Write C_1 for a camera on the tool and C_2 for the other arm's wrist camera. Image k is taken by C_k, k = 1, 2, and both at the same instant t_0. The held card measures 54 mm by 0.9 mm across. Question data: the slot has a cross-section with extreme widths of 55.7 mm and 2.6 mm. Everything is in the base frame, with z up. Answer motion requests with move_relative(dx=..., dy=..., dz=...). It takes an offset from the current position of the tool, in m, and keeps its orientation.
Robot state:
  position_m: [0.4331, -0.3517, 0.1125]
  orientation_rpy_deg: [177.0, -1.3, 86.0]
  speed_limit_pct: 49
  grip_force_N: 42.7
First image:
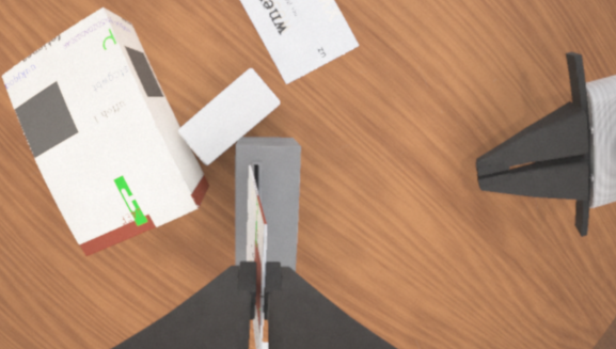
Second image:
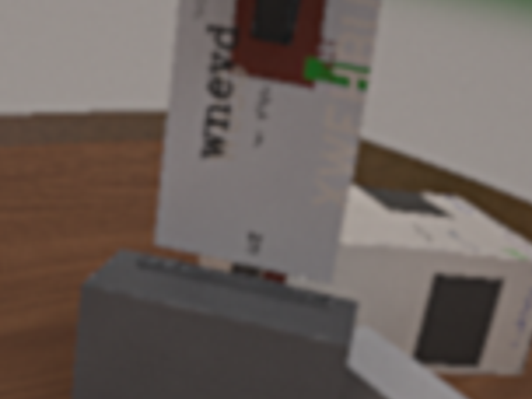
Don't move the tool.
move_relative(dx=0.0000, dy=0.0000, dz=0.0000)
